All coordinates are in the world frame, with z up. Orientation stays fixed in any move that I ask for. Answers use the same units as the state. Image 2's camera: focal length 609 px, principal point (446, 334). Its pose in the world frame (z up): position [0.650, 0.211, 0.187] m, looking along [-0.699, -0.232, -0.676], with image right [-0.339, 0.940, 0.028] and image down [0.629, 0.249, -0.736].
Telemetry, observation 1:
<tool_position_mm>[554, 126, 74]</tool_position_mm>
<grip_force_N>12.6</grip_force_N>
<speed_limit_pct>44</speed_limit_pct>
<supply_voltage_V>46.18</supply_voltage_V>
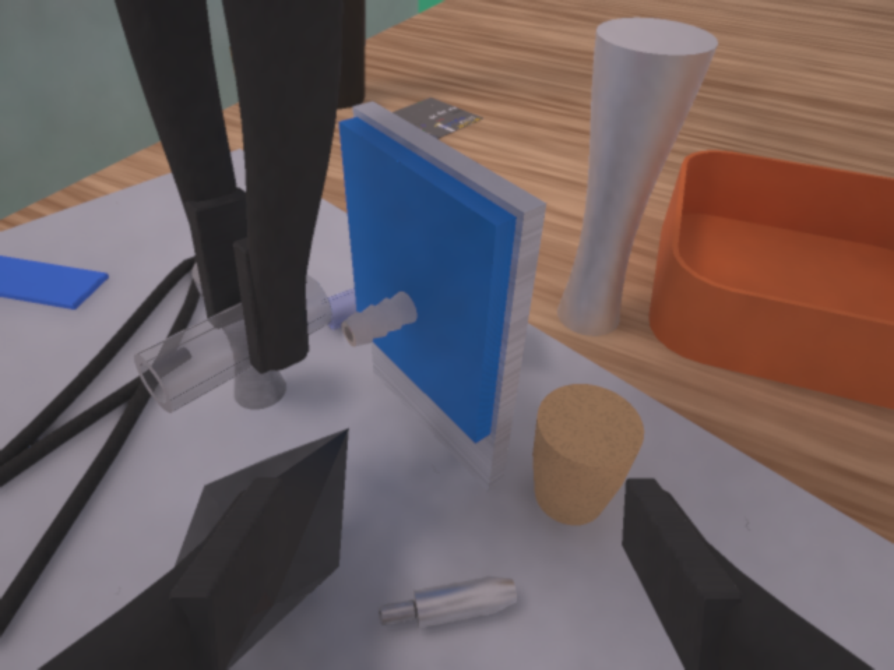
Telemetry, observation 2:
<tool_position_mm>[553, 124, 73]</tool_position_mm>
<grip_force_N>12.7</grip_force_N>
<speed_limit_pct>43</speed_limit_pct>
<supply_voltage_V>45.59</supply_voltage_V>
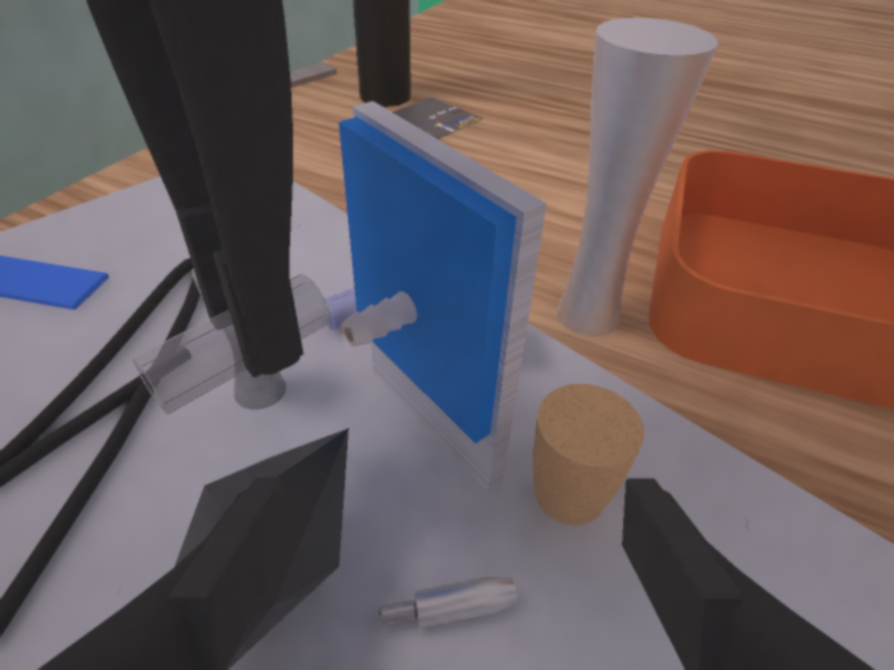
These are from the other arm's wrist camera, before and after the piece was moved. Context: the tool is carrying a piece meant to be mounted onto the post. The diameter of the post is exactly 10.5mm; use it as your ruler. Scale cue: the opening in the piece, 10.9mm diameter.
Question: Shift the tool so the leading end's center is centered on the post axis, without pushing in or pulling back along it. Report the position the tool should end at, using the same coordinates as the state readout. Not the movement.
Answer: [556, 129, 60]
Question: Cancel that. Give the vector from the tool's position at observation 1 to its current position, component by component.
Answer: [-1, -2, -1]
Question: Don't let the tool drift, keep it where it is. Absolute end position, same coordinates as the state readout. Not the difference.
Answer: [553, 124, 73]
